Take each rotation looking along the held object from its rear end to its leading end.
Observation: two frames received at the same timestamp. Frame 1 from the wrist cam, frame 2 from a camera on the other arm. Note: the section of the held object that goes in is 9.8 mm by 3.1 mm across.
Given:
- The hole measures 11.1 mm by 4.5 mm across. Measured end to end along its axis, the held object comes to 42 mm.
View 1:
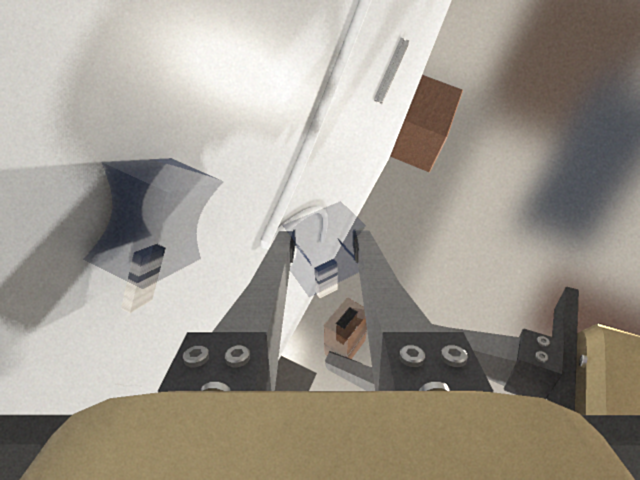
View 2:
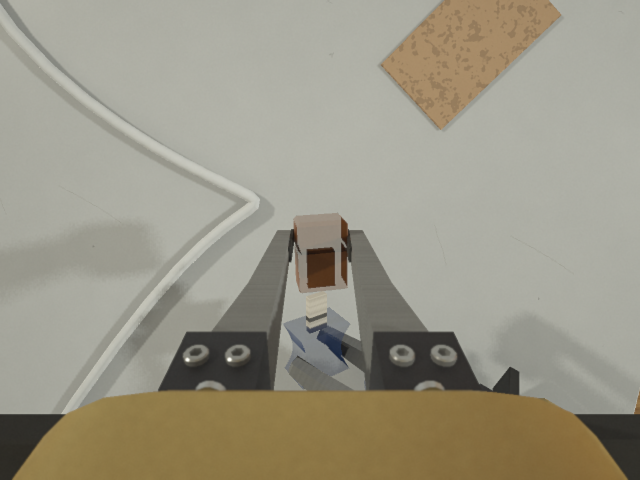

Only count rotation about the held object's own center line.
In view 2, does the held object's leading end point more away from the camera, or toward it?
Toward
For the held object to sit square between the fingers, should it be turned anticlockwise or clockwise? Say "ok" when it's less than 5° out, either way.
Clockwise
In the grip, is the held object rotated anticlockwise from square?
Yes
